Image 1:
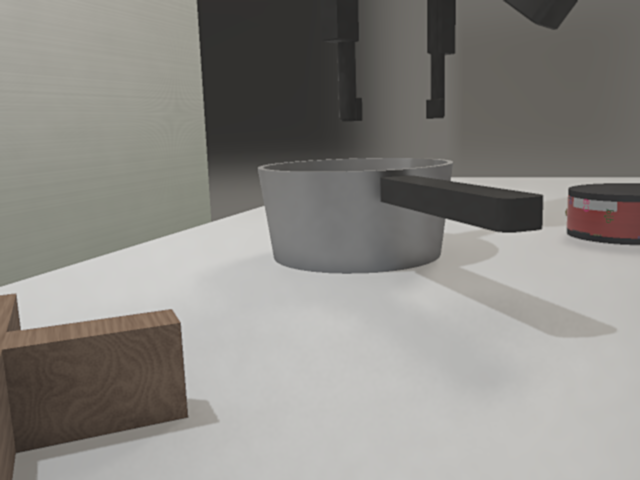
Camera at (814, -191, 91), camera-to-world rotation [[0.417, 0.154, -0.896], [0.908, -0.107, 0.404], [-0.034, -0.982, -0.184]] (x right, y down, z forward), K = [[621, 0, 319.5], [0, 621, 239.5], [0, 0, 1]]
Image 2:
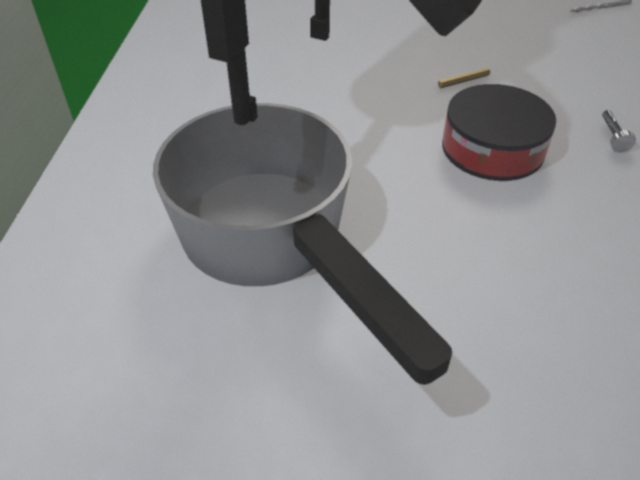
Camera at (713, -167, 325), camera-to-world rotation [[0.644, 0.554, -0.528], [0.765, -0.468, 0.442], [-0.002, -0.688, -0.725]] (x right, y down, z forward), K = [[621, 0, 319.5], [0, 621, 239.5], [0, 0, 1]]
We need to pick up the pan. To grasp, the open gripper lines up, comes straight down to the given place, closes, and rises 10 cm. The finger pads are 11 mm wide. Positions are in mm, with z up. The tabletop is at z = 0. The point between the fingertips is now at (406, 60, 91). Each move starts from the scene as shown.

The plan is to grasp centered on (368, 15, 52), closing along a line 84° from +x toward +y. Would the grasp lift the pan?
No.

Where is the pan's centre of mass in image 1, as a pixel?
(360, 220)

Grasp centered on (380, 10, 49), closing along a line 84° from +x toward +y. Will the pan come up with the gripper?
No

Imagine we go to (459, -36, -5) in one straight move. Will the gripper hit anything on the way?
Yes

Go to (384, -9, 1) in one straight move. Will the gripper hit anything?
Yes
